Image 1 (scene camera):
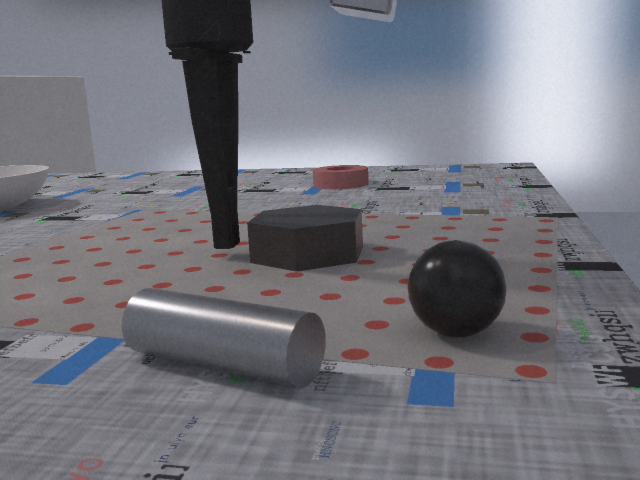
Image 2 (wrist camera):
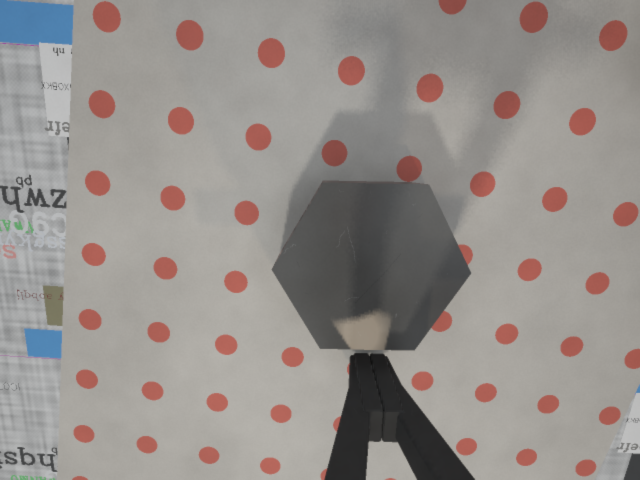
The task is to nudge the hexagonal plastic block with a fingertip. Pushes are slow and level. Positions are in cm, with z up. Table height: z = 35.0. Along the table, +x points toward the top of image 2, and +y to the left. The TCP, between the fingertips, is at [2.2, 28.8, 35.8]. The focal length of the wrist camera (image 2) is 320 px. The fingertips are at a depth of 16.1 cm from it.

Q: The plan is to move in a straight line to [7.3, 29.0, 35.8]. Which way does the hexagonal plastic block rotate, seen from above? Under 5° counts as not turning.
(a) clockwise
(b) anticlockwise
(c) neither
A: c
